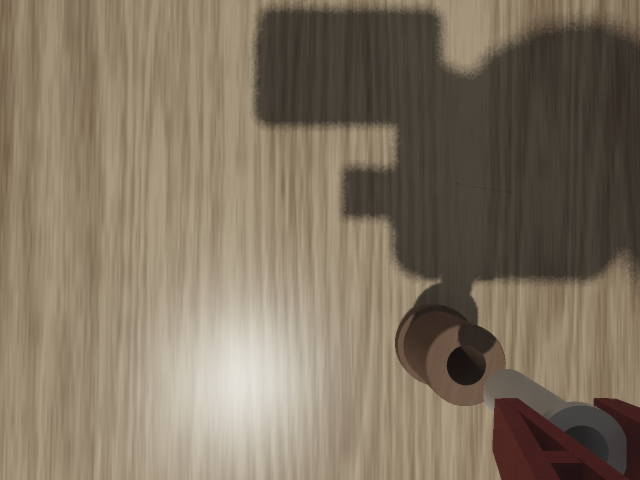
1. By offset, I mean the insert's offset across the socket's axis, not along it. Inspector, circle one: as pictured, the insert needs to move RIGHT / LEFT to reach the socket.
Right
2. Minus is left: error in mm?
-0.8 mm
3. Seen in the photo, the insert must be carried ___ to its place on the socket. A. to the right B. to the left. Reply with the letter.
A
